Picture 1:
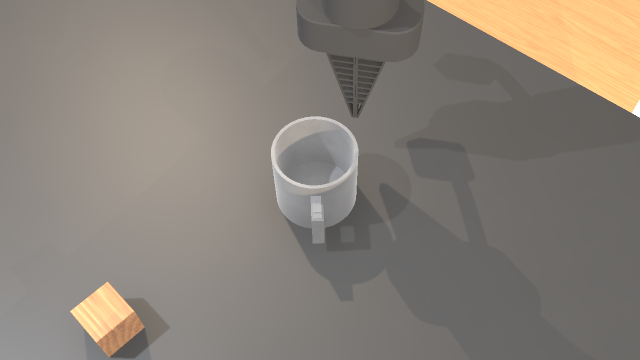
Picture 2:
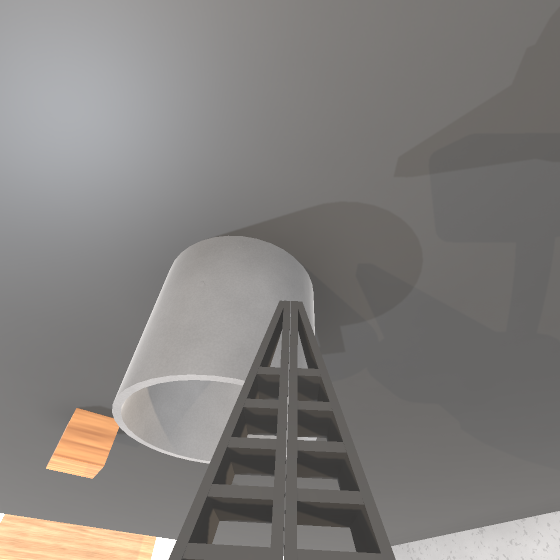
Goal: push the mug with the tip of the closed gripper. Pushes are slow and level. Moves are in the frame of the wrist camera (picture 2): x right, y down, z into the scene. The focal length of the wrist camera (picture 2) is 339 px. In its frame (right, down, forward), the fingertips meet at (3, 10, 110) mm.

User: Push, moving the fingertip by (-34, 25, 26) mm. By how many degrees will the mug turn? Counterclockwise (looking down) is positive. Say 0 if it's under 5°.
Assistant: 19

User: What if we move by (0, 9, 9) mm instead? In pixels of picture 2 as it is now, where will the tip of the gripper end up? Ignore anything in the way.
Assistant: (291, 332)

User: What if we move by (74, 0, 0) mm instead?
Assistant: (519, 309)

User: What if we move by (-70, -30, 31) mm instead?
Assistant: (119, 232)

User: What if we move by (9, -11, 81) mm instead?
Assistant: (301, 277)
